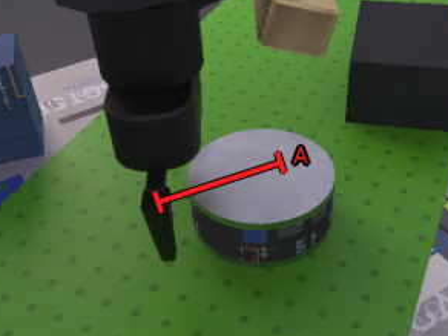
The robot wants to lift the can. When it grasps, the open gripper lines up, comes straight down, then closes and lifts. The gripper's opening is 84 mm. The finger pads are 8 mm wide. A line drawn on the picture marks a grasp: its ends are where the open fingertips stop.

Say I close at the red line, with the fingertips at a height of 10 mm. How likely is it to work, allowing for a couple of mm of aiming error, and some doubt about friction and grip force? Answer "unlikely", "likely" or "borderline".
unlikely
